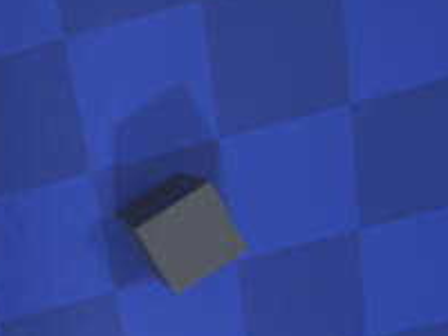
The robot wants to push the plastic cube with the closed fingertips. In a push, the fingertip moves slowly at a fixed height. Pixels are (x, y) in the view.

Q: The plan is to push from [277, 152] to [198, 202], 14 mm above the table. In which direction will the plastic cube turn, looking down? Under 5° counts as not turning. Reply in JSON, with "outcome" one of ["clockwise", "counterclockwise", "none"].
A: {"outcome": "counterclockwise"}
